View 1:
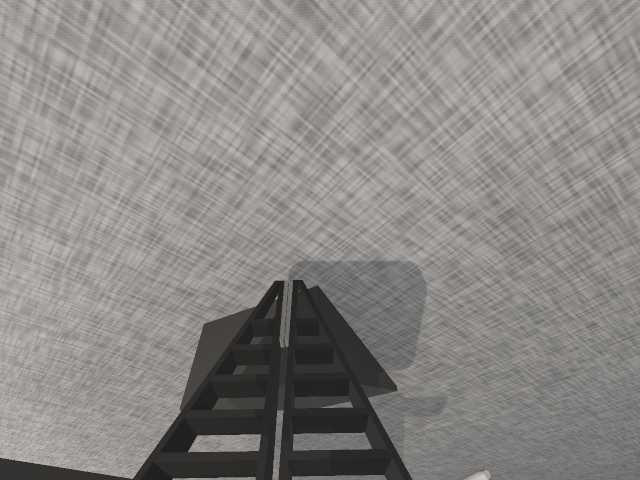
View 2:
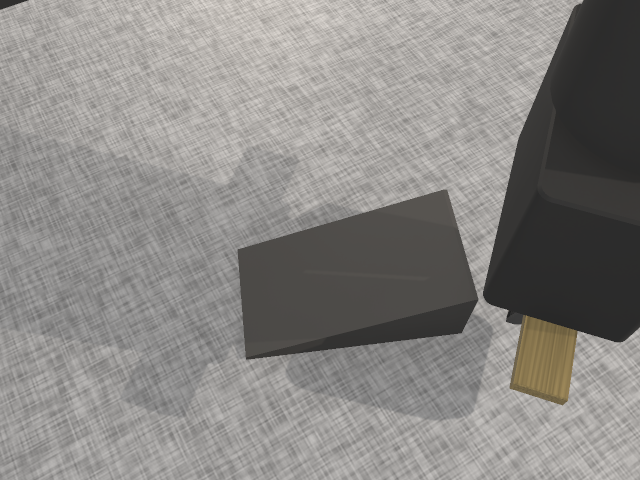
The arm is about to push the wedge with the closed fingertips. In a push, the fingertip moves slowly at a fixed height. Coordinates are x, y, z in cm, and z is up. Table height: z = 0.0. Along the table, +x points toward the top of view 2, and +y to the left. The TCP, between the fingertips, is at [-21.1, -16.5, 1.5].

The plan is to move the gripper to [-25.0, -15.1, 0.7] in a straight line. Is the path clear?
Yes
